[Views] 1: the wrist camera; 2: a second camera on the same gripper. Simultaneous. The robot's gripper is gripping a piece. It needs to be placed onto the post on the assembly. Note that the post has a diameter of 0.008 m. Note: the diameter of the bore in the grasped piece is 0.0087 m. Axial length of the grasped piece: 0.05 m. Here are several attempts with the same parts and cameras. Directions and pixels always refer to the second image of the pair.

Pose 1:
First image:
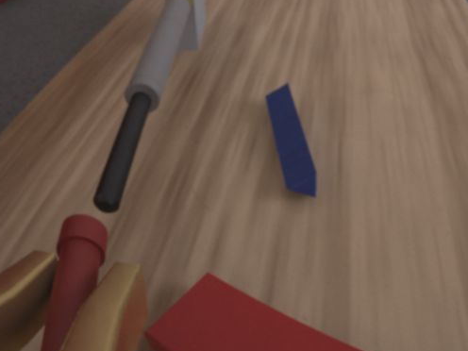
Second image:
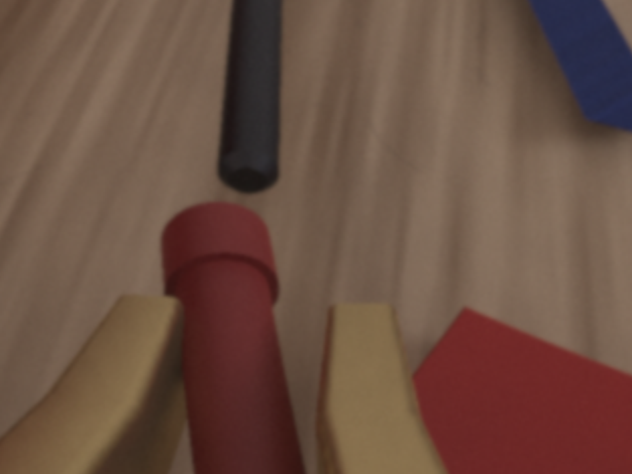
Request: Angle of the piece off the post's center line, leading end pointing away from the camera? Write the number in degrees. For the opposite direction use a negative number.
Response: 7

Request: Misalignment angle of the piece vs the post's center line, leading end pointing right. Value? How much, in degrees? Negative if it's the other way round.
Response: -8

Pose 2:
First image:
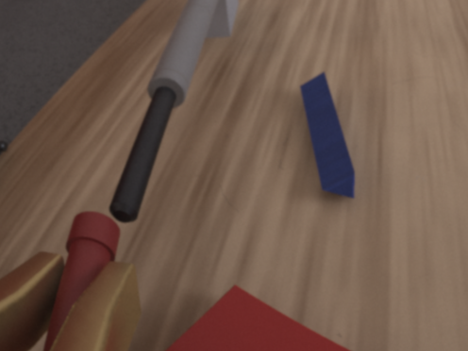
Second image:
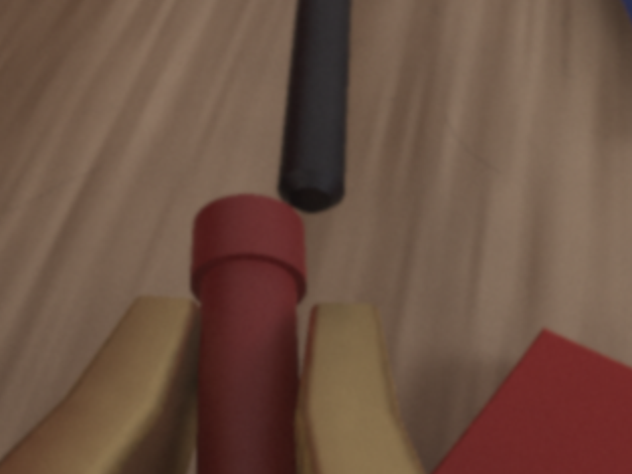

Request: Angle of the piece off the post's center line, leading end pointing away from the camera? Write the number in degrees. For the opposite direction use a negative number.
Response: 1

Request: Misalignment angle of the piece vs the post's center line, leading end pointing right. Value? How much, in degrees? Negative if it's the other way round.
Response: -5

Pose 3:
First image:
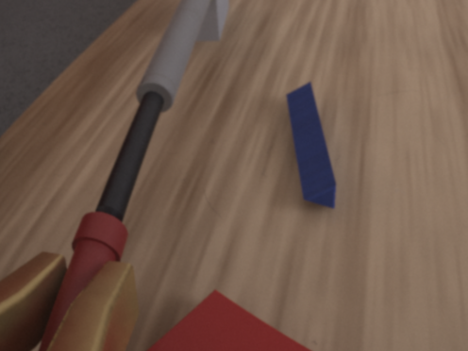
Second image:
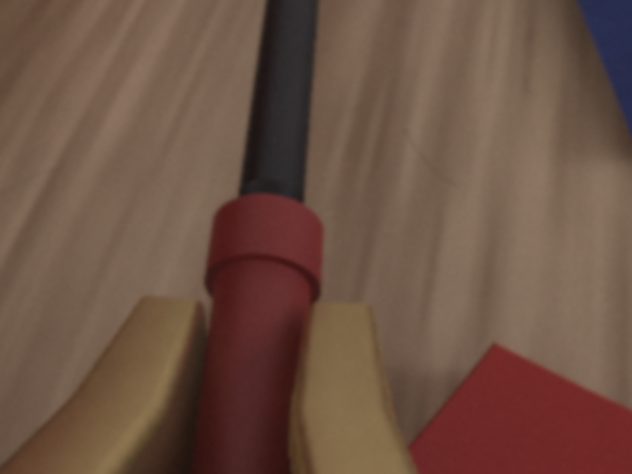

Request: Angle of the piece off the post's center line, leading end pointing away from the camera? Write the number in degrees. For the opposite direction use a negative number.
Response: 0

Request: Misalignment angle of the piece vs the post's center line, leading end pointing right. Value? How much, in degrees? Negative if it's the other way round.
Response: 0

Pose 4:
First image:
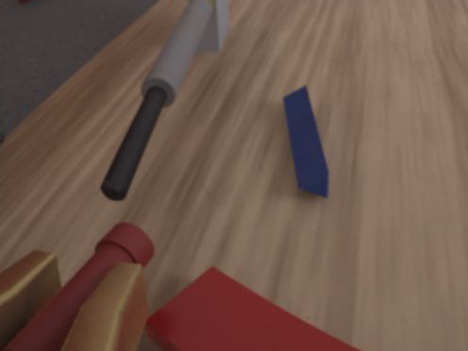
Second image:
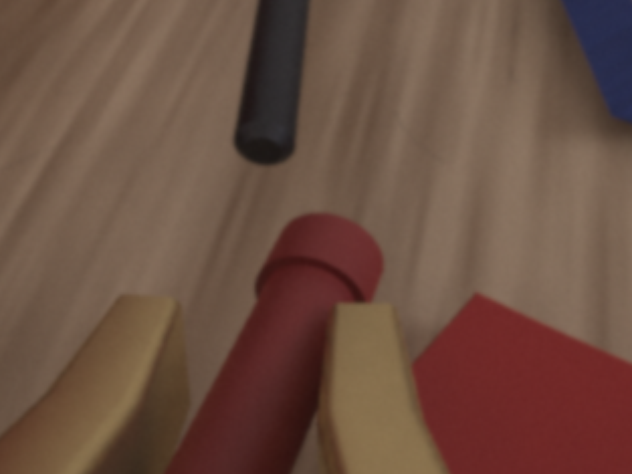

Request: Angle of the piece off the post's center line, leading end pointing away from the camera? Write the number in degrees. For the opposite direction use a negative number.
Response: 9

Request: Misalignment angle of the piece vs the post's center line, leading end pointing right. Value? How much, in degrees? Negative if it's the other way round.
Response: 14

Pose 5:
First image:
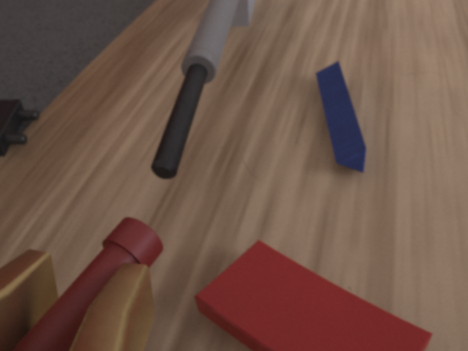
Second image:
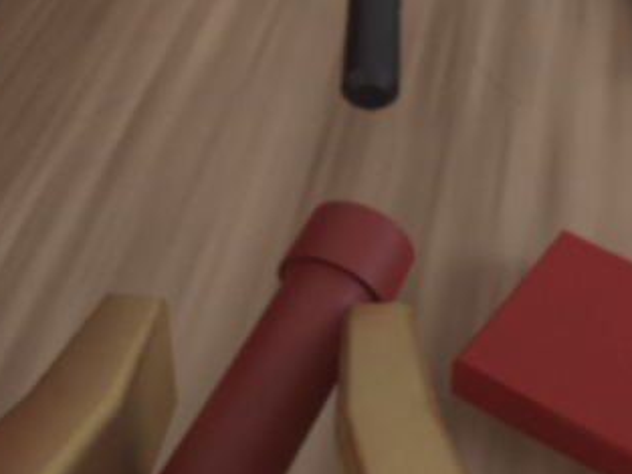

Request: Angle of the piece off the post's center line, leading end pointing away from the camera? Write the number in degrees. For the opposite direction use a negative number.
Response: -2

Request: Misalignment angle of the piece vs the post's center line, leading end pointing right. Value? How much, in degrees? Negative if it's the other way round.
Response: 21
